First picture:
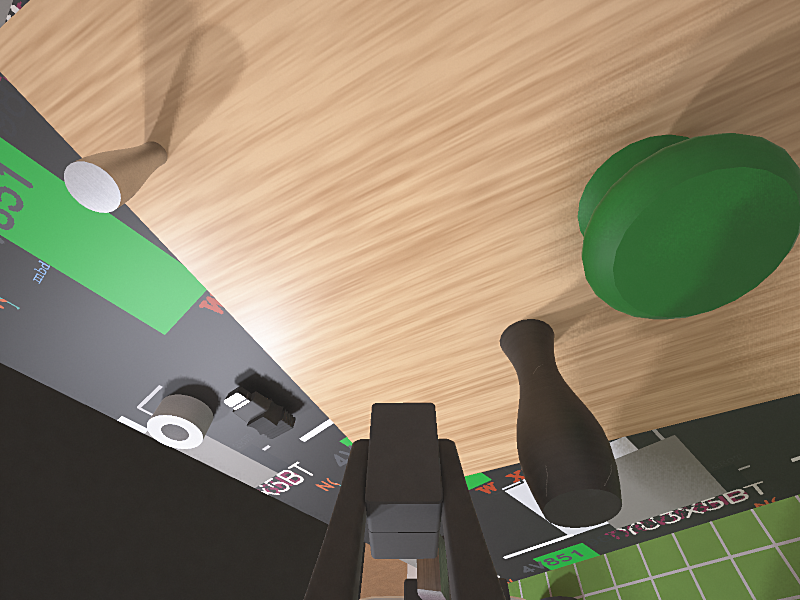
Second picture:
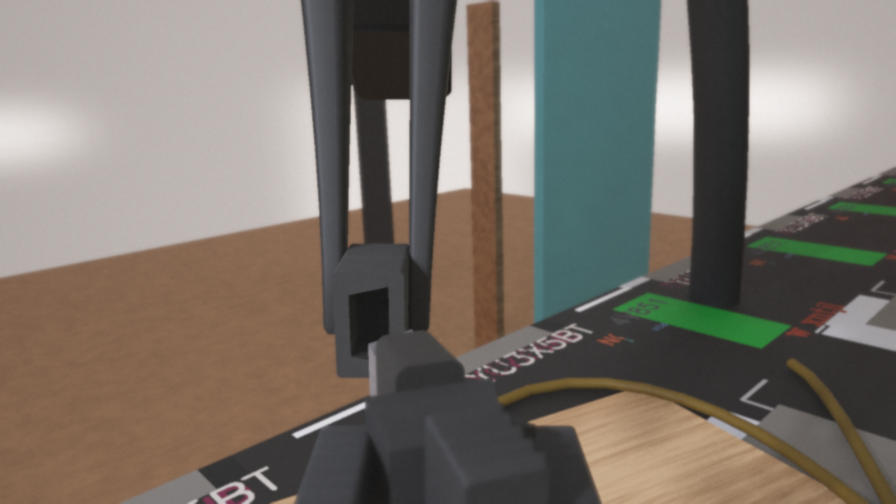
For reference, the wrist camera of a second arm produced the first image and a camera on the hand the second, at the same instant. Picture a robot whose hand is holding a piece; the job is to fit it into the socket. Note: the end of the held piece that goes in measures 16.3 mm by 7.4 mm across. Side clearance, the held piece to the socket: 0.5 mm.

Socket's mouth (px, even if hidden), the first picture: [404, 504]
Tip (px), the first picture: [427, 563]
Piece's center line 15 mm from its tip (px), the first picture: [442, 583]
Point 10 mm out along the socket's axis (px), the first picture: [404, 524]
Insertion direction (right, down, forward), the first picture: [-0.01, -0.81, -0.58]
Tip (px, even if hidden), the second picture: [389, 373]
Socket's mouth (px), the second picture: [369, 326]
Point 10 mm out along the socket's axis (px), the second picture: [363, 345]
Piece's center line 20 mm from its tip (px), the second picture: [422, 432]
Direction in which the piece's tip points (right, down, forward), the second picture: [-0.32, -0.24, 0.92]
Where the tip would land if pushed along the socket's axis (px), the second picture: [400, 315]
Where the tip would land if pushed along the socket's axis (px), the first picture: [431, 514]

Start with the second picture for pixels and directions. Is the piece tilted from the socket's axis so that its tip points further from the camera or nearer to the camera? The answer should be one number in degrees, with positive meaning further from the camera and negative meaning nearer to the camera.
5

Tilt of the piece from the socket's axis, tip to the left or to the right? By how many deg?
18 degrees left

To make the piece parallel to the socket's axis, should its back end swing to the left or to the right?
Left

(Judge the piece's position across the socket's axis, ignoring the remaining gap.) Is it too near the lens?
Yes

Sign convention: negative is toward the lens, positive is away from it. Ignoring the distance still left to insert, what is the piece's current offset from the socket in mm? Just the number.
-4

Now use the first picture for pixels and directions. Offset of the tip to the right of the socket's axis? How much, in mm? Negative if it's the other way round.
7

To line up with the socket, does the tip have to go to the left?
Yes
